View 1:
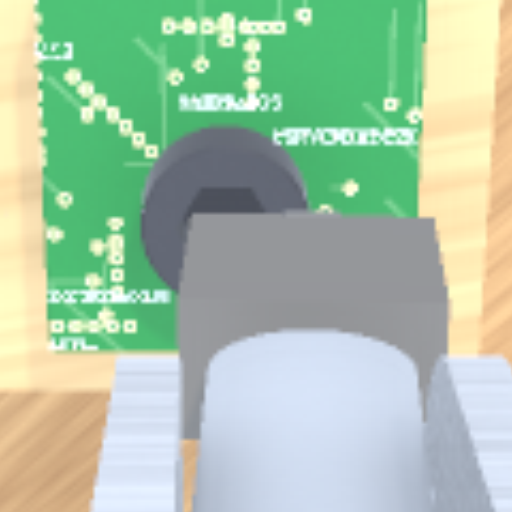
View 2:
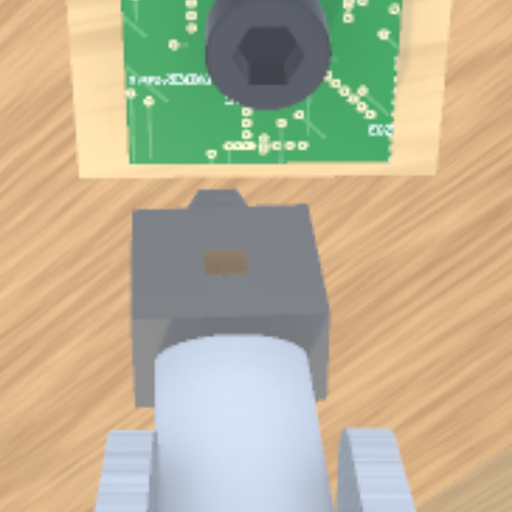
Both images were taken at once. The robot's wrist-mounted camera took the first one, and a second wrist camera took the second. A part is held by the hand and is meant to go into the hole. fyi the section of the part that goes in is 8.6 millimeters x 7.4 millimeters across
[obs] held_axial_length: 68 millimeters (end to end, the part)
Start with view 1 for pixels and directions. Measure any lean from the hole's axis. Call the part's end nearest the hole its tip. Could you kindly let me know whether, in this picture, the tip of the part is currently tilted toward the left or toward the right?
The tip is tilted toward the right.
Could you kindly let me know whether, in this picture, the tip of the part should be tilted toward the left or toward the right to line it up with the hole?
The tip should be tilted toward the left.
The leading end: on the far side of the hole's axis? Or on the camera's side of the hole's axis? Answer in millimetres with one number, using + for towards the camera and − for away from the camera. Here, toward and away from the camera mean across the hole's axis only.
+6.2
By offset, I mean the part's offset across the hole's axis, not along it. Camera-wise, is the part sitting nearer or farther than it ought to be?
nearer
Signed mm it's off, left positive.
-7.3 mm
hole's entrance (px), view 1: (226, 229)
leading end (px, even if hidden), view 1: (311, 253)
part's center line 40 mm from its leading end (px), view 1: (313, 471)
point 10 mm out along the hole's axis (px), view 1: (227, 266)
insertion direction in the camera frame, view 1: [-0.06, -0.43, 0.90]
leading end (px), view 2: (217, 216)
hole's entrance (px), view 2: (268, 56)
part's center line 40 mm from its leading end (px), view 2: (242, 484)
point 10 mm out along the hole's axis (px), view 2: (271, 94)
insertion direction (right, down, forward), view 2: [0.01, -0.48, 0.88]
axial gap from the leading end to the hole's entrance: 25.6 mm
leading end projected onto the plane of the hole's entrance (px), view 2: (216, 104)
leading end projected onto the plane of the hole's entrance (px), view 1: (297, 160)
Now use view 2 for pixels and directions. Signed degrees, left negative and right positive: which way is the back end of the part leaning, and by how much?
+3°
